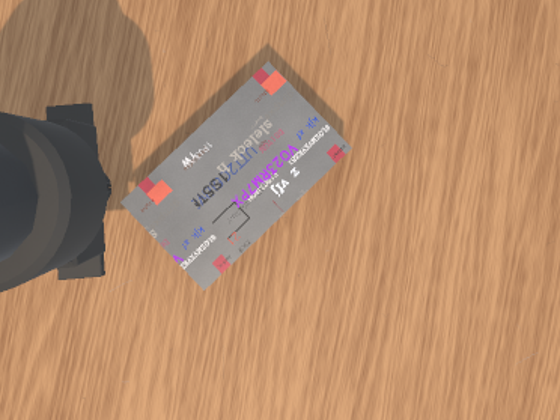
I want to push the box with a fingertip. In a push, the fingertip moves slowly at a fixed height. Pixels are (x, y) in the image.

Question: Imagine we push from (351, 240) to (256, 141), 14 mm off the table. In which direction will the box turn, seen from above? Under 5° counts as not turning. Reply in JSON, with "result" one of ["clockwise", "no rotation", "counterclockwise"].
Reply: {"result": "counterclockwise"}
